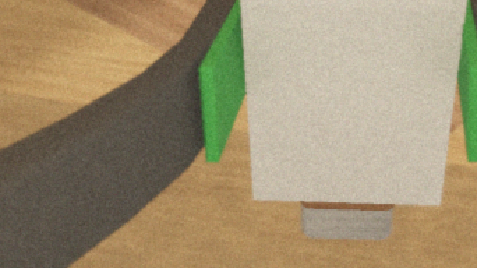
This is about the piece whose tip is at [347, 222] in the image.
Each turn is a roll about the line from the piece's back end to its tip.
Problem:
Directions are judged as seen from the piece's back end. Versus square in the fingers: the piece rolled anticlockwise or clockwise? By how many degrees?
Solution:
1° anticlockwise
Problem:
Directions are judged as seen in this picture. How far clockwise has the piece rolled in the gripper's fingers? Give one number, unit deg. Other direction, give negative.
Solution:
-1
